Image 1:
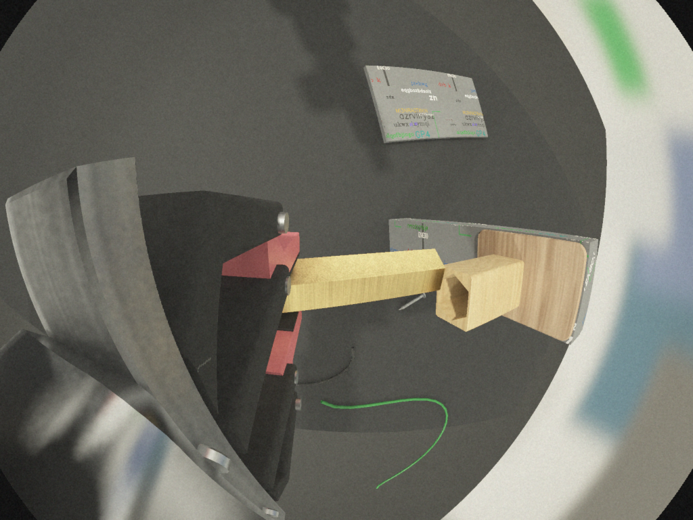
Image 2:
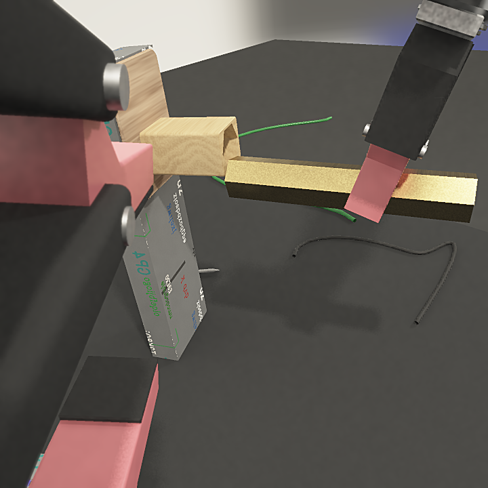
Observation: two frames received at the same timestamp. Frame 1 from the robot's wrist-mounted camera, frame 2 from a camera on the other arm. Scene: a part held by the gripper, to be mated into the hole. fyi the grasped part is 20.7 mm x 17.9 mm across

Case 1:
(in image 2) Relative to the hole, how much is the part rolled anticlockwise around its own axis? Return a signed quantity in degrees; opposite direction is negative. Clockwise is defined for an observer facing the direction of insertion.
-13
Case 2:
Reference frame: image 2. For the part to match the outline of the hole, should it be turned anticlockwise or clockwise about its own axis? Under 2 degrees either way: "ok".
Anticlockwise
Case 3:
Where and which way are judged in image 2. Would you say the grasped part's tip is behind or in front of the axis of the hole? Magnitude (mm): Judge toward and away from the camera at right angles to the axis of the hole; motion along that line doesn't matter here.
5 mm in front
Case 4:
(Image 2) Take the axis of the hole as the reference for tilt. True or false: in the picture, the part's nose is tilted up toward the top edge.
True
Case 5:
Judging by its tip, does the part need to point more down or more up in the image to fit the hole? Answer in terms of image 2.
down
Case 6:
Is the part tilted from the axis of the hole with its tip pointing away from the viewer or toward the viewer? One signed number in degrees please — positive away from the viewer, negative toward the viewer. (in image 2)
2
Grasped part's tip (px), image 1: (430, 270)
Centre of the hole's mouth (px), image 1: (452, 298)
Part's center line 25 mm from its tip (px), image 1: (381, 276)
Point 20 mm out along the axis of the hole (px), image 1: (415, 309)
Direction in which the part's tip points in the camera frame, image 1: [0.95, -0.08, 0.31]
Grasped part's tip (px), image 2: (233, 176)
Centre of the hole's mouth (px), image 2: (230, 146)
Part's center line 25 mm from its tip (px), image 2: (283, 180)
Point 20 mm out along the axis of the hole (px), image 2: (269, 146)
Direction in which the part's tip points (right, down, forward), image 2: [-0.93, -0.13, 0.35]
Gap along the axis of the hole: 4 mm
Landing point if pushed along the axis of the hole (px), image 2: (226, 176)
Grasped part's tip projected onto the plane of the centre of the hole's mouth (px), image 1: (436, 269)
